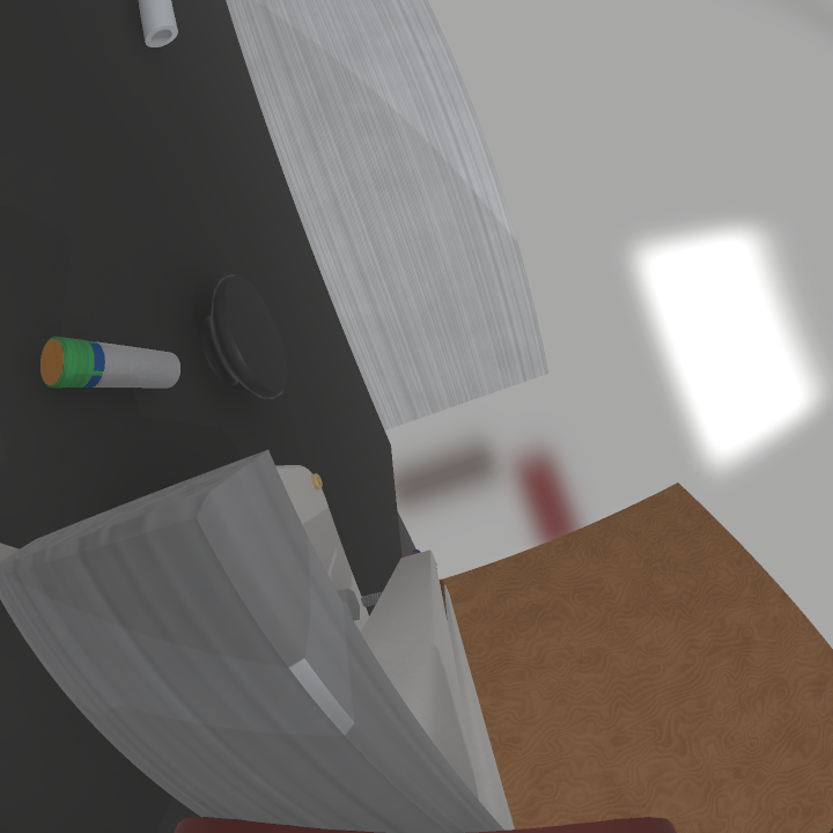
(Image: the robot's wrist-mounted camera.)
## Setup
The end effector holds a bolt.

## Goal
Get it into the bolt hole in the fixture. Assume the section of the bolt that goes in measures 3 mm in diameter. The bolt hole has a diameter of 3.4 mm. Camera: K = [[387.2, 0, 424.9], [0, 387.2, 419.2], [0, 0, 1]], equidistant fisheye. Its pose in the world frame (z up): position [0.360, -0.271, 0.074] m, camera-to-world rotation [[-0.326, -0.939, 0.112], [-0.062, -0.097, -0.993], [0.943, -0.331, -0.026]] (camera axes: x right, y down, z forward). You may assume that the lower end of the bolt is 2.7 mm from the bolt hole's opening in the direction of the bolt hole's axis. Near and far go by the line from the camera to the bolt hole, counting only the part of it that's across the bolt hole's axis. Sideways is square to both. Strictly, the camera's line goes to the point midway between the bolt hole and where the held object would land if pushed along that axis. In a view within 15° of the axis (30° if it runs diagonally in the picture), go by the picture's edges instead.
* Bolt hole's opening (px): [353, 604]
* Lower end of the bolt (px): [363, 601]
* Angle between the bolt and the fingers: 92°
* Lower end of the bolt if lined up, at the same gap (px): [363, 601]
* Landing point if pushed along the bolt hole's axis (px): [353, 604]

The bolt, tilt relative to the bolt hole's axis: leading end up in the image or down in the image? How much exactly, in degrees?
Up, 2°

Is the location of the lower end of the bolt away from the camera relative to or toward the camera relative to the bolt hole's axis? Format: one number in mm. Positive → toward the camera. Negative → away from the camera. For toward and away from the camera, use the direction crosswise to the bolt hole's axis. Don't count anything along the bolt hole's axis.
0.0

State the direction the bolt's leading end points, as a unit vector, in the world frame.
[0.03, 0.01, -1.00]

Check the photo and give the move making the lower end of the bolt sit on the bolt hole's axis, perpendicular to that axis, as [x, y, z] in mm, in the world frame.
[0.0, 0.0, 0.0]

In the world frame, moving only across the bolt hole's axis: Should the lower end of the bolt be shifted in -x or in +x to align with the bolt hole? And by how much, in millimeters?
0.0 mm
